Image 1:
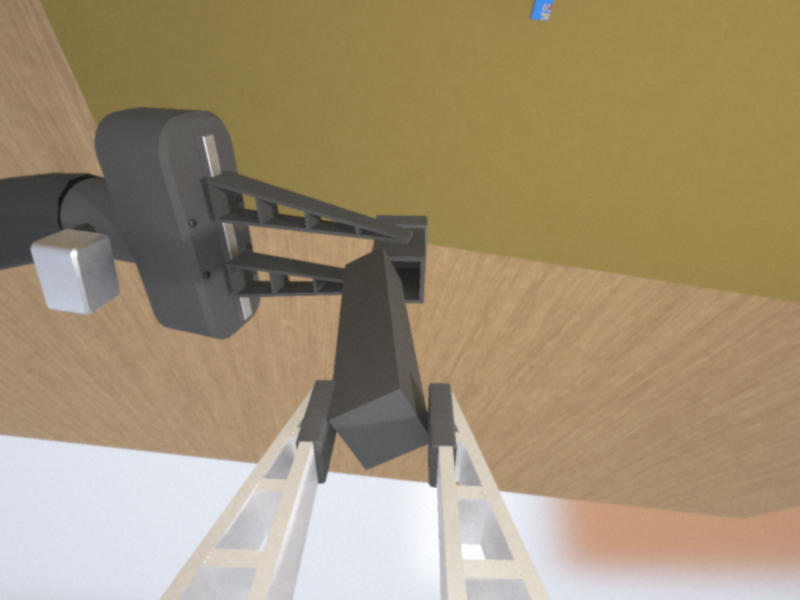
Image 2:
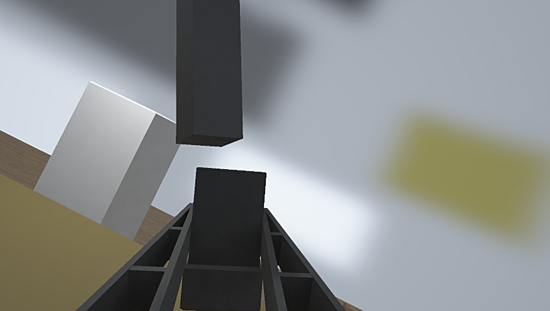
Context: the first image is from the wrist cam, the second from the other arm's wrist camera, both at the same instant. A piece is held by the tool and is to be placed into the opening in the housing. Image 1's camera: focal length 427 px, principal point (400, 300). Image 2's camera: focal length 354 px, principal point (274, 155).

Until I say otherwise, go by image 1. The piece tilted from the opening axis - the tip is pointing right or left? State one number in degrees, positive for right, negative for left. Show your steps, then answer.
Tip at (373, 272)
50 mm back along its center line: (376, 322)
If it were straight, that would be at (361, 333)
The difference has a component of 12.9 px right
At about 2.58 px/mm, that's 12.9 / 2.58 = 5.0 mm
Its back end leans asin(5.0 / 50) = 6° that way, so its tip points left
Answer: -6
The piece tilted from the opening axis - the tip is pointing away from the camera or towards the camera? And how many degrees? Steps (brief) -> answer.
If it were straight, the piece would be seen about 29° from end-on
It's seen about 22° from end-on
Its back end leans 29 - 22 = 7° towards the camera, so its tip points away from the camera
Answer: 7° away
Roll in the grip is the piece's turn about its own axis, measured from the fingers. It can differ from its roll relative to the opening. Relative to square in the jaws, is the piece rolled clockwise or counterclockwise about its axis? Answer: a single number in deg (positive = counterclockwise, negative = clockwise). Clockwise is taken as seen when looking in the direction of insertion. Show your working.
Across its tip, its midline runs from (355, 281) to (392, 263)
Square in the fingers, that would run from (352, 273) to (394, 272)
So it's rolled about 26° counterclockwise
Answer: 26
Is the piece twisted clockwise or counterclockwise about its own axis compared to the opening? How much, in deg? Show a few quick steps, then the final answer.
Across its tip, its midline runs from (355, 281) to (392, 263)
Matched to the opening, that would run from (352, 273) to (394, 272)
So it's rolled about 26° counterclockwise
Answer: 26° counterclockwise
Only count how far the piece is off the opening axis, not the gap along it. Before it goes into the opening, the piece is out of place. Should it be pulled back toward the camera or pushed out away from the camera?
Pushed out
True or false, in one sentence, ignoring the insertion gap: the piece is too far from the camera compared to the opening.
False, it is not too far from the camera.
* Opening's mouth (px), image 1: (398, 280)
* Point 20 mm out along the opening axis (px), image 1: (396, 301)
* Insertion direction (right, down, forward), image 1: [0.04, -0.53, 0.85]
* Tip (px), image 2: (208, 141)
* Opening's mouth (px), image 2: (232, 169)
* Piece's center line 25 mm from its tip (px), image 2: (208, 82)
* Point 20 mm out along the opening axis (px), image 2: (235, 124)
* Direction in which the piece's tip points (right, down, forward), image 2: [0.04, 0.99, -0.15]
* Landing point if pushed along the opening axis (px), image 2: (206, 167)
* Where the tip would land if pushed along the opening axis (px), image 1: (375, 263)
